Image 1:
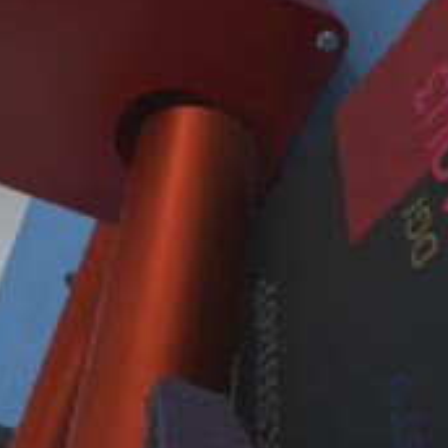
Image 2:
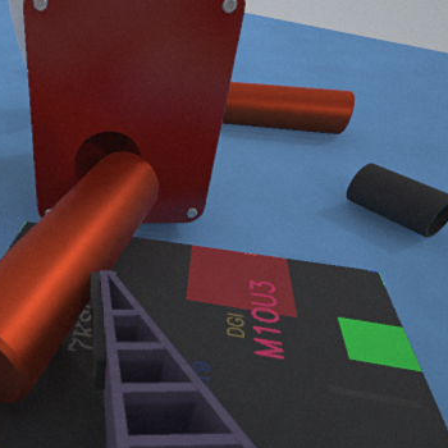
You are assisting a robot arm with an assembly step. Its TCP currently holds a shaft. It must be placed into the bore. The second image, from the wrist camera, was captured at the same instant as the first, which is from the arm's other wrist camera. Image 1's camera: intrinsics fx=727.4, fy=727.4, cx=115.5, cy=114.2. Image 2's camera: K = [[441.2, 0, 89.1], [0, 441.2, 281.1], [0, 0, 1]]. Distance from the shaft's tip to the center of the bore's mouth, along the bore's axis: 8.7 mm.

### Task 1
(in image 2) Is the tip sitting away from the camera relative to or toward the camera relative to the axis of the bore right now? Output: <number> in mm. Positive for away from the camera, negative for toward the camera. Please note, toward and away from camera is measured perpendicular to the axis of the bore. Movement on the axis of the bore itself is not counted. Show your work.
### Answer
Image 2: tip at (126, 183), bore at (108, 165)
Image 1: tip at (197, 140), bore at (170, 139)
Let g be the gap along the axis, d the offset away from image 2's camera, and s the offset to the right in image 2
s ≈ 5.5 mm
In image 2 it looks 7.6 mm out along the axis: 0.42 g + 0.91 d - 0.03 s = 7.6
In image 1 it looks 5.8 mm across the axis (right is positive): 0.97 d + 0.24 s = 5.8
Solving: g = 8.5 mm, d = 4.6 mm
Final answer: 4.6
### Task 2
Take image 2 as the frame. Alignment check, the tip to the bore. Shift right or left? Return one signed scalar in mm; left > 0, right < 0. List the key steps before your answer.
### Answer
Tip at (126, 183), bore at (108, 165)
Gap along the axis ≈ 8.7 mm
Pushed straight in, it lands at (124, 173)
Its miss has a component of 14.5 px right
Scale that way ≈ 2.64 px/mm
Offset = 14.5 / 2.64 = 5.5 mm
Final answer: 5.5
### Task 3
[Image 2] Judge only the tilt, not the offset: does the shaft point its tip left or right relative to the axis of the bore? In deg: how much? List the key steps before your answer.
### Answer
Tip at (126, 183)
50 mm back along its center line: (67, 255)
If it were straight, that would be at (143, 265)
The difference has a component of 73.6 px left
At about 3.52 px/mm, that's 73.6 / 3.52 = 20.9 mm
Its tail end leans asin(20.9 / 50) = 25° that way, so its tip points right
Final answer: 25° right
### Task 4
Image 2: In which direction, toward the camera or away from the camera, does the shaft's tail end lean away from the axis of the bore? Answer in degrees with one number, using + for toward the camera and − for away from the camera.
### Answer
6
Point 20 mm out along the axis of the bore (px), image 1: (173, 186)
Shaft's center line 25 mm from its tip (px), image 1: (180, 241)
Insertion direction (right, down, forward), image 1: [0.04, -0.45, 0.89]
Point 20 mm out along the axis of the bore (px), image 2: (111, 190)
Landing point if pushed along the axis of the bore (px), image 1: (195, 121)
